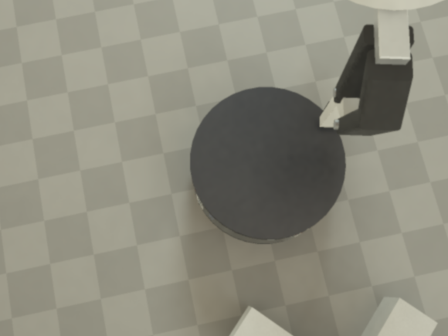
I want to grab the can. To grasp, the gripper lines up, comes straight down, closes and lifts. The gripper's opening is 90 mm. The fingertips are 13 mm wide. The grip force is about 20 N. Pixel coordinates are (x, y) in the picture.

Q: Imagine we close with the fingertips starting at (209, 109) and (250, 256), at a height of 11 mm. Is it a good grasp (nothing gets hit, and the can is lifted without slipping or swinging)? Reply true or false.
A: true
